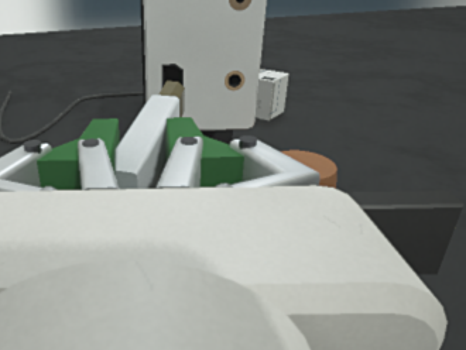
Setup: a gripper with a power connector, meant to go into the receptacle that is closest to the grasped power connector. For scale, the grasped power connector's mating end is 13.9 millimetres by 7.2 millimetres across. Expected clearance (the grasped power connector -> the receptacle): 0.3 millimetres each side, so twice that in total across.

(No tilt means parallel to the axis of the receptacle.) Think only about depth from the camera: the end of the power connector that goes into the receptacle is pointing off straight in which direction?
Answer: Toward the camera
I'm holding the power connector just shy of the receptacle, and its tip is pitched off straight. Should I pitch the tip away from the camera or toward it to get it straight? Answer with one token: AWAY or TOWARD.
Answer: AWAY
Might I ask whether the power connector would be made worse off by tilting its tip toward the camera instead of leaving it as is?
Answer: Yes
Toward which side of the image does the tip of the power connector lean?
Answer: Right
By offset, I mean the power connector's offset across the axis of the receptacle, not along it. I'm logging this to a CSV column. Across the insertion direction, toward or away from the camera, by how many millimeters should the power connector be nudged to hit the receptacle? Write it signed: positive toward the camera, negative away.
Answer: -1.4
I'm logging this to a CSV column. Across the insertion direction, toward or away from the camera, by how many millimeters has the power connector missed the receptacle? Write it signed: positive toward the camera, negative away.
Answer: 1.4
